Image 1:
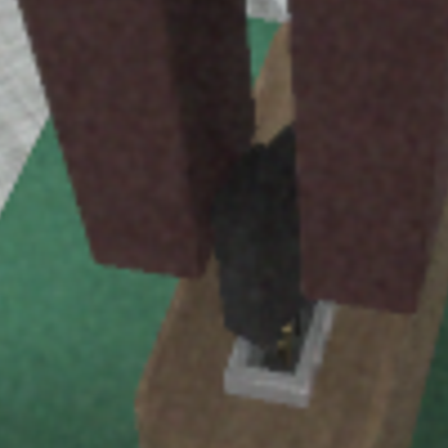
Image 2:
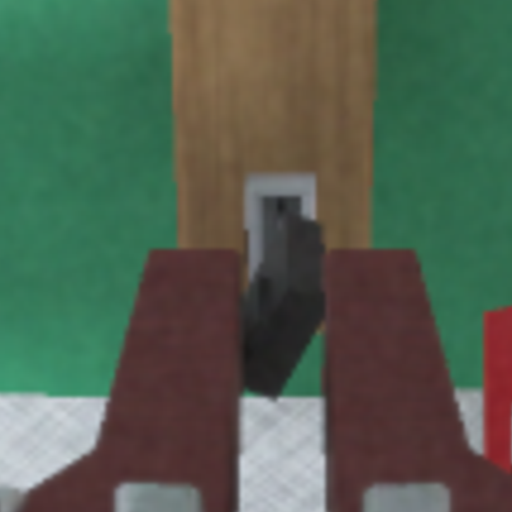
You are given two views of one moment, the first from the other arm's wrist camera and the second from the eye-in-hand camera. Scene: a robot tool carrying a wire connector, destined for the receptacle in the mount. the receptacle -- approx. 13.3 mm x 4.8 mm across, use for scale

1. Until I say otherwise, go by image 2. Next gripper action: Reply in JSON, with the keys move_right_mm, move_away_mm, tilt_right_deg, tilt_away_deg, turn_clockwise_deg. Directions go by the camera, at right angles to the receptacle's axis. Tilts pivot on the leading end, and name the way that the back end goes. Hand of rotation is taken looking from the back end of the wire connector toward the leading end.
{"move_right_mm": 0.0, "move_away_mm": 0.0, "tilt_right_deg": 2, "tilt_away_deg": -2, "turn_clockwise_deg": -23}
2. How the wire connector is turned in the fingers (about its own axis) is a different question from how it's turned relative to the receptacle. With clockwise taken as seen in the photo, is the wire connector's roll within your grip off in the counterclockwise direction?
No
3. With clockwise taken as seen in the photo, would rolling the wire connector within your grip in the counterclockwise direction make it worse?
No
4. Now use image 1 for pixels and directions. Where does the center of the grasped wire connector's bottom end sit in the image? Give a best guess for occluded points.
(286, 297)
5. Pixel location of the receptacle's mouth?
(286, 318)
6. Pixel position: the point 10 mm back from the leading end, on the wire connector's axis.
(281, 224)
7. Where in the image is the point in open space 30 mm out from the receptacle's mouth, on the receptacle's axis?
(284, 75)
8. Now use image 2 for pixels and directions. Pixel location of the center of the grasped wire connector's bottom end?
(282, 258)
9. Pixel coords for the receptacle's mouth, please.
(281, 245)
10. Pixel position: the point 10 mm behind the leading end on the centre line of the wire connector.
(282, 308)
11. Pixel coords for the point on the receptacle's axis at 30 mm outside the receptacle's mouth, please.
(291, 398)
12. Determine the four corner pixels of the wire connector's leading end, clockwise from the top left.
(286, 209), (323, 222), (278, 306), (242, 293)
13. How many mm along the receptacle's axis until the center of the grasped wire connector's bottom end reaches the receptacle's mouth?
3.0 mm
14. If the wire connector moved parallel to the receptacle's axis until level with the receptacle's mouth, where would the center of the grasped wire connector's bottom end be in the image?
(281, 245)
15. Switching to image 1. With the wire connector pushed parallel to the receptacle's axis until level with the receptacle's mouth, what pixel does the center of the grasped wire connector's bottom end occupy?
(286, 317)
